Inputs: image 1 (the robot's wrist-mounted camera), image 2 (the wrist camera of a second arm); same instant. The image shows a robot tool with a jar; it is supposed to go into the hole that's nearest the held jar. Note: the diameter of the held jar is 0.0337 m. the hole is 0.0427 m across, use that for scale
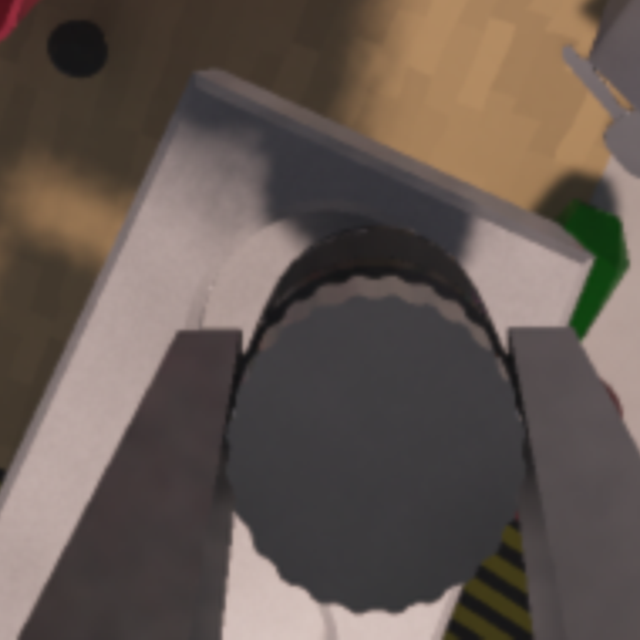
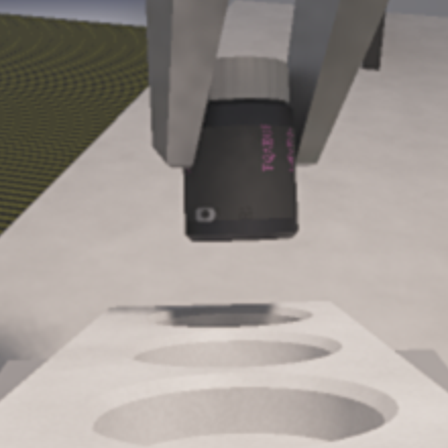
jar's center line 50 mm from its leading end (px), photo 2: (235, 72)
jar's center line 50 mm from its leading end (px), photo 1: (375, 446)
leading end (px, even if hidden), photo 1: (374, 343)
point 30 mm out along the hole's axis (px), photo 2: (225, 205)
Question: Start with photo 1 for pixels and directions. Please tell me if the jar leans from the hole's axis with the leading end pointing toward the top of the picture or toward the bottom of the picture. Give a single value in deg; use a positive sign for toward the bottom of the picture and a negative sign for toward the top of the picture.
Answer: 0
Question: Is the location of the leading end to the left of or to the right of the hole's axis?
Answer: right
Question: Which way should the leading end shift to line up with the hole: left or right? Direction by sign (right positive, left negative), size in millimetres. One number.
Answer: -7.4
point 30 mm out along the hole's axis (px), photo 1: (321, 401)
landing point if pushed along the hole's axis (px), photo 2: (244, 311)
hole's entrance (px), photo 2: (228, 315)
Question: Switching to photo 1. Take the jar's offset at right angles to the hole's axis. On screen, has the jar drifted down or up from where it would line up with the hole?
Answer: Up
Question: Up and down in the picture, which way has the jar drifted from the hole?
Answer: Up
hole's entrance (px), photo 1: (327, 349)
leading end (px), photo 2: (242, 239)
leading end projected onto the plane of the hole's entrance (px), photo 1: (373, 314)
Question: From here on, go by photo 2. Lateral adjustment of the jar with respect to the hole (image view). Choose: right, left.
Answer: Left
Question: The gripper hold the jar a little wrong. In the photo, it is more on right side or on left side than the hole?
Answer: Right side
